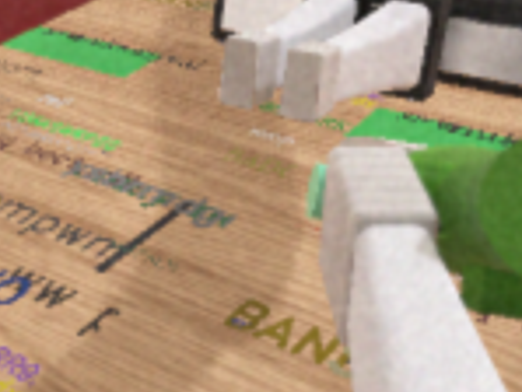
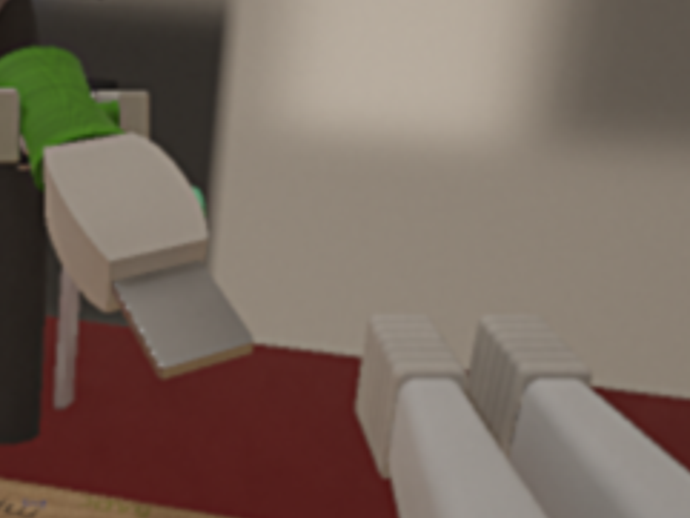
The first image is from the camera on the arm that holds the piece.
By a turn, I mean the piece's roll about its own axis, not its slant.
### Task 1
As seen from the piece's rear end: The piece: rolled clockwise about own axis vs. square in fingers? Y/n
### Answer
yes
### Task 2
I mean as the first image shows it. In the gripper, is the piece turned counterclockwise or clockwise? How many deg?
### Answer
9° clockwise
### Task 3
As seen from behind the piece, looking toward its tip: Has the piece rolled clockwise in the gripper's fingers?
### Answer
yes
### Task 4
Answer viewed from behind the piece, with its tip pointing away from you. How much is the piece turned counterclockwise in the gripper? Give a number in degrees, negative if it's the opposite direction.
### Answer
-9
